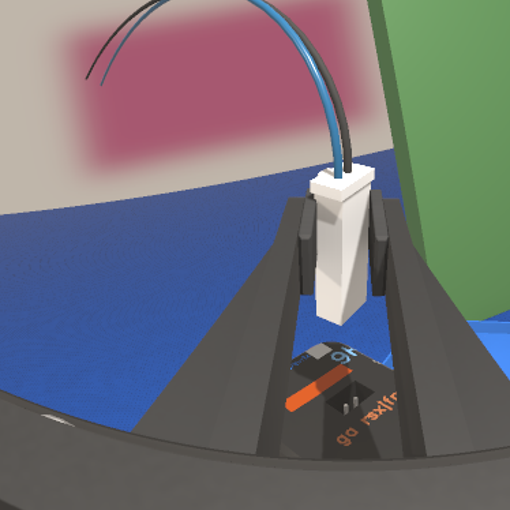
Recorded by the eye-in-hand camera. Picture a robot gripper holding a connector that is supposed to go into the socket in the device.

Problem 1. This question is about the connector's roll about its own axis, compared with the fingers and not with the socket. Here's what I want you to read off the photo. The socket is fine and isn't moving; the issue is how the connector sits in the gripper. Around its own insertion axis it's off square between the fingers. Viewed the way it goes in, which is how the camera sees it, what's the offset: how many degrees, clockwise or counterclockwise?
32 degrees clockwise
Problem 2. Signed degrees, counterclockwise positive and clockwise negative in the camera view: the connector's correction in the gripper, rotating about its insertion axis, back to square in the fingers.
32°
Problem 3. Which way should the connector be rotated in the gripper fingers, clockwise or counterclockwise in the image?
Counterclockwise
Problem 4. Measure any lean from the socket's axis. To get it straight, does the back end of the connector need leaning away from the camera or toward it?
Away from the camera
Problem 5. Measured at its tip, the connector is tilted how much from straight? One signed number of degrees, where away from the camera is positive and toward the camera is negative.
+3°
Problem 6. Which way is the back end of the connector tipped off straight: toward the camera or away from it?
The back end is tipped toward the camera.
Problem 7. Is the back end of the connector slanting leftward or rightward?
It slants rightward.
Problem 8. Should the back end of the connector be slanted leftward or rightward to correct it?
It should be slanted leftward.
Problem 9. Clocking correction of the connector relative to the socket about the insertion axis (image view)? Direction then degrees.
CW 12 deg
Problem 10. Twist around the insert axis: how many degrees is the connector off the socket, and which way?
12°, counterclockwise
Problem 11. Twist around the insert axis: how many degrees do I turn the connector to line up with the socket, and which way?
12°, clockwise
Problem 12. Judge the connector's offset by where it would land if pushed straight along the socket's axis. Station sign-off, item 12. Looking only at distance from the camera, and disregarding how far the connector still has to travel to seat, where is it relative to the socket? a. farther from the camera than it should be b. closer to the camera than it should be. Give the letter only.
a
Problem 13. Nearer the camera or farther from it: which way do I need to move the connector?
Nearer the camera.
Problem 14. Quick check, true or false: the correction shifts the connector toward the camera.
True
